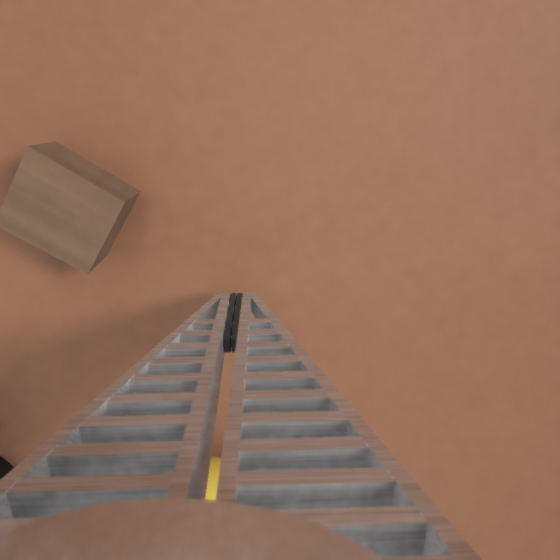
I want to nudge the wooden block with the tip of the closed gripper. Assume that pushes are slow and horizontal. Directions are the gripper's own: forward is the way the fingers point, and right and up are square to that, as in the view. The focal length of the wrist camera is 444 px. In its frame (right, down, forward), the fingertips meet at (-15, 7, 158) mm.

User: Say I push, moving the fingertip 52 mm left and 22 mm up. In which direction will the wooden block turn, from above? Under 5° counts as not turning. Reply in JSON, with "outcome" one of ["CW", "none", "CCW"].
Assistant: {"outcome": "CW"}
